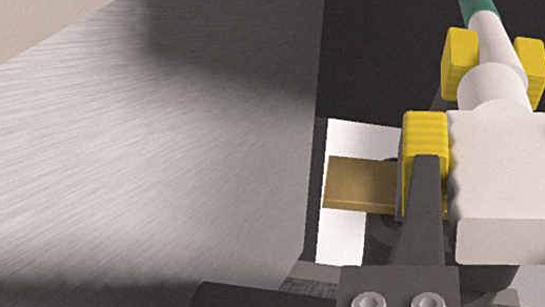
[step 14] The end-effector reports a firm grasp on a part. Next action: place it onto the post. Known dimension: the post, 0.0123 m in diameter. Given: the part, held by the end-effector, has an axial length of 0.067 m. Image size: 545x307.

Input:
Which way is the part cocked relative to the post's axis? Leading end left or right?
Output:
Right
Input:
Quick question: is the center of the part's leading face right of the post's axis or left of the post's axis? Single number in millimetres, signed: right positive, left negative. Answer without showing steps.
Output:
-5
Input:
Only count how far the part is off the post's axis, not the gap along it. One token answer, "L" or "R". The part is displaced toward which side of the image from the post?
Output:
L
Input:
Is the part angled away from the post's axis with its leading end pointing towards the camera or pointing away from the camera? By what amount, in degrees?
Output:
4° towards
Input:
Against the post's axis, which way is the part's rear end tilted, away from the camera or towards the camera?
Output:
Away
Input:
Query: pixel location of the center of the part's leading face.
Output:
[490, 93]
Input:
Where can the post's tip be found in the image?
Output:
[506, 84]
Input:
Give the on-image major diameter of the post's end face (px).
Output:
44
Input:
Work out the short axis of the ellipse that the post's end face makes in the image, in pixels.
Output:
41
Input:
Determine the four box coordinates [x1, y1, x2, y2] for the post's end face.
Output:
[484, 63, 528, 105]
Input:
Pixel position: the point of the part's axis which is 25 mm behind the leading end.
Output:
[500, 136]
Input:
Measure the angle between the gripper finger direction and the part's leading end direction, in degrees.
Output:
9
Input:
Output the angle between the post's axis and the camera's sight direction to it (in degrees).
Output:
20
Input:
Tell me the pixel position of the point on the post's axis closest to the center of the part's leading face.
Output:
[507, 88]
